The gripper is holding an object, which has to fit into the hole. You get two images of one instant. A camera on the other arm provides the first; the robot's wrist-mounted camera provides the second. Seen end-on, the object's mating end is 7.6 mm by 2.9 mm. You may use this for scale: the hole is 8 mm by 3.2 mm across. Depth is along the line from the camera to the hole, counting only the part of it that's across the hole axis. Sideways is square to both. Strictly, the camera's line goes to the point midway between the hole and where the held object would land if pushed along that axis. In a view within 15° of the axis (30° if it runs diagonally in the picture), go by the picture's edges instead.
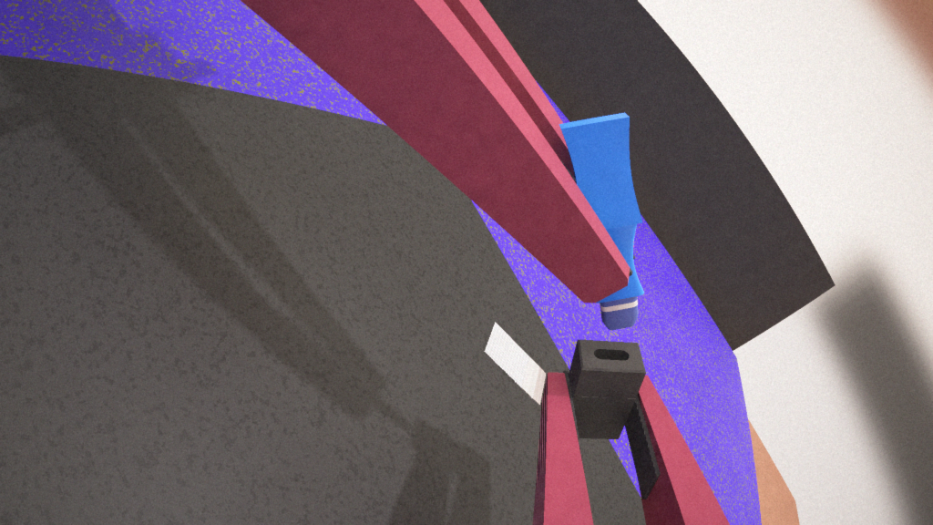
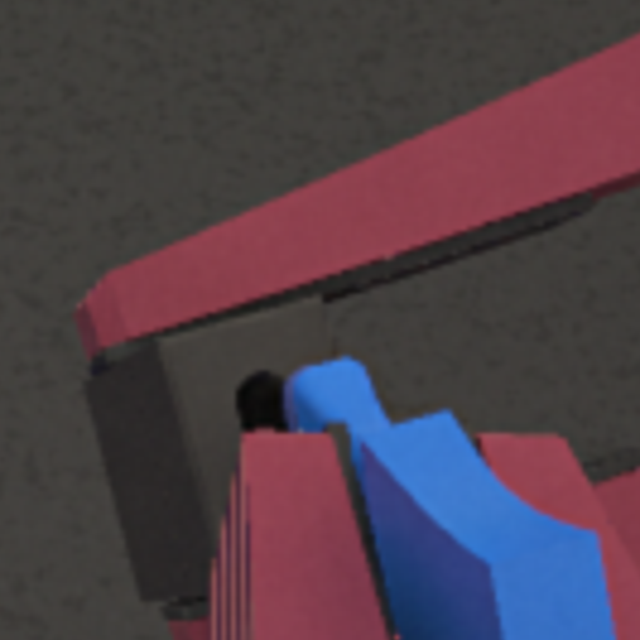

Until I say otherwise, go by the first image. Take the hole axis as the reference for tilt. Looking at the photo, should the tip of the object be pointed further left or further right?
It should be pointed further left.

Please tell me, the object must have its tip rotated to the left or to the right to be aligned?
To the left.

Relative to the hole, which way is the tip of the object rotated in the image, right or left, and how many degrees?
Right, 18 degrees

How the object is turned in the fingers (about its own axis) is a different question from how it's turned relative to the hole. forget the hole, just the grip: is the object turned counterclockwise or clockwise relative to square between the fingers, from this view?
counterclockwise
